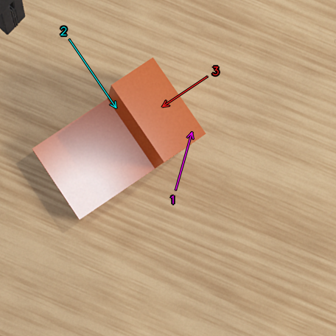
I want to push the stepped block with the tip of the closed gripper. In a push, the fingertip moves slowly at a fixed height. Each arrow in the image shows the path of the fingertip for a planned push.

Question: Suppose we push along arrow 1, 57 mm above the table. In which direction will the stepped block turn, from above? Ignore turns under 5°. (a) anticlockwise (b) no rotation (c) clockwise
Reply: a

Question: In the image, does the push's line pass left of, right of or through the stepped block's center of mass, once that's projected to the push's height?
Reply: Right of it
